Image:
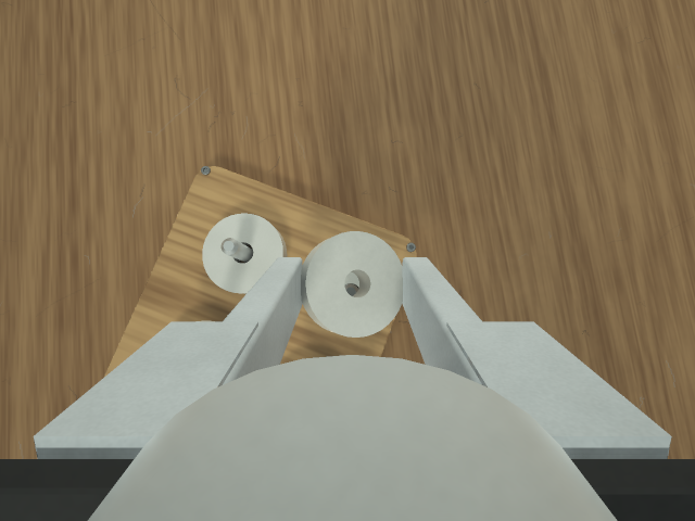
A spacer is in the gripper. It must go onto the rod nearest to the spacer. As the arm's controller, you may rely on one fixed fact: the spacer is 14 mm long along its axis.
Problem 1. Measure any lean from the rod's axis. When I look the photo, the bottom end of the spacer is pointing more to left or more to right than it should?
left

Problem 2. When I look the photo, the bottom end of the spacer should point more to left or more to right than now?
right

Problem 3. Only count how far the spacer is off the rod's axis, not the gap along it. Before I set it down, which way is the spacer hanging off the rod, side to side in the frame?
Left

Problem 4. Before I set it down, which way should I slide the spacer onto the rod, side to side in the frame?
Right

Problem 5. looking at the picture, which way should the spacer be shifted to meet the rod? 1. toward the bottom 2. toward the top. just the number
1
